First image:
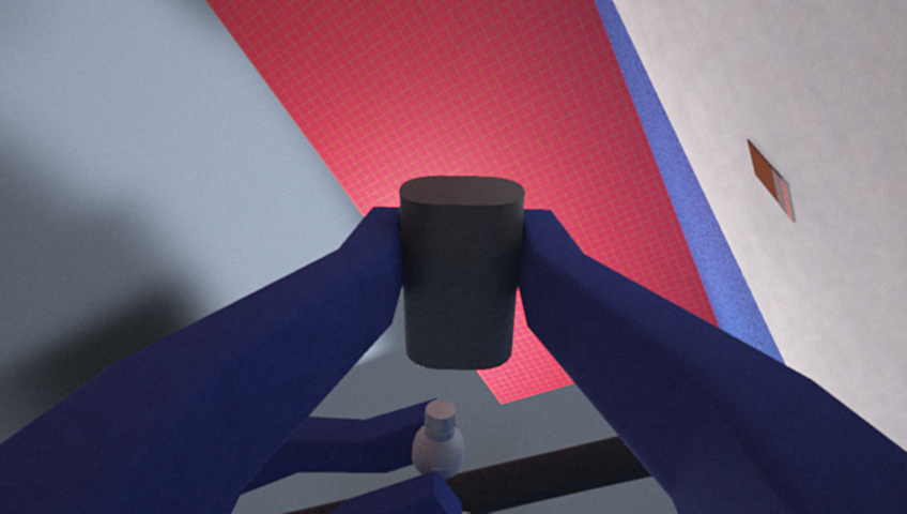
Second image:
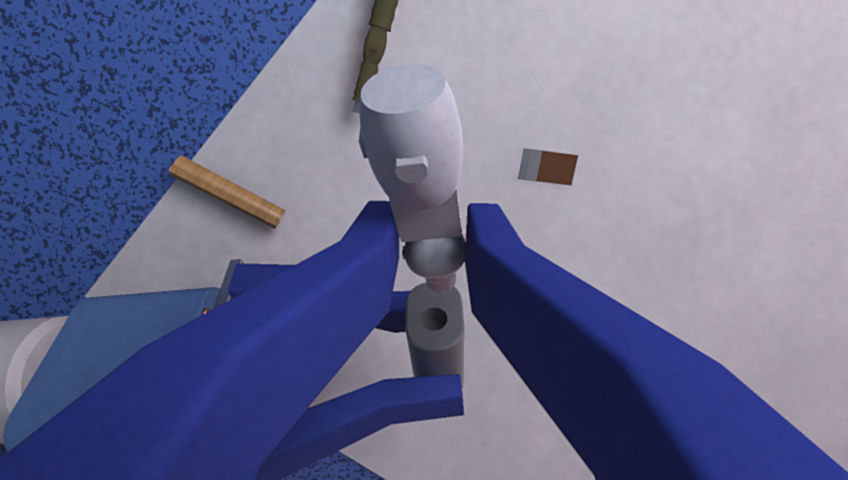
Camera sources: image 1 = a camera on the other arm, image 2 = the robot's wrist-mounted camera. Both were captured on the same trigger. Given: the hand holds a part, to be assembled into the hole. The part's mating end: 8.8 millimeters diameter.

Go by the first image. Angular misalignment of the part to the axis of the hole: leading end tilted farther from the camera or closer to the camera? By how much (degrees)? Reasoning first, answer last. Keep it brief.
Leading end at [441, 408]
20 mm back along its center line: [437, 462]
If it were straight, that would be at [441, 458]
The difference has a component of 4.2 px closer to the camera
At about 2.72 px/mm, that's 4.2 / 2.72 = 1.5 mm
Its back end leans asin(1.5 / 20) = 4° that way, so its leading end points farther from the camera
Final answer: farther, 4°
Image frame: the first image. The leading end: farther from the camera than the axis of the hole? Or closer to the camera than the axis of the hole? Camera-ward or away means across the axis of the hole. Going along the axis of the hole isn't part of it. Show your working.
The first image: leading end at [441, 408], hole at [449, 347]
The second image: leading end at [441, 280], hole at [434, 318]
Let g be the gap along the axis, d the offset away from the first image's camera, and s the offset to the right in the first image
s ≈ -2.3 mm
In the first image it looks 17.3 mm out along the axis: 0.8 g - 0.6 d - 0.01 s = 17.3
In the second image it looks 3.1 mm across the axis (right is positive): 1.0 d + 0.08 s = 3.1
Solving: g = 24.1 mm, d = 3.3 mm
Final answer: farther
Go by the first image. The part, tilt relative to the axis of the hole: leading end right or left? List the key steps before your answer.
Leading end at [441, 408]
20 mm back along its center line: [437, 462]
If it were straight, that would be at [441, 458]
The difference has a component of 3.4 px left
At about 3.31 px/mm, that's 3.4 / 3.31 = 1.0 mm
Its back end leans asin(1.0 / 20) = 3° that way, so its leading end points right
Final answer: right
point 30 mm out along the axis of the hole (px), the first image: [448, 432]
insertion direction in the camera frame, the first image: [0.01, -0.90, -0.45]
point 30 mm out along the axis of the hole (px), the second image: [429, 262]
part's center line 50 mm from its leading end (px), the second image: [414, 147]
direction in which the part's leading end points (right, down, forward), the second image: [0.14, 0.63, 0.77]
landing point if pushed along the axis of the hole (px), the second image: [443, 324]
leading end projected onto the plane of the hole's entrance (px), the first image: [440, 339]
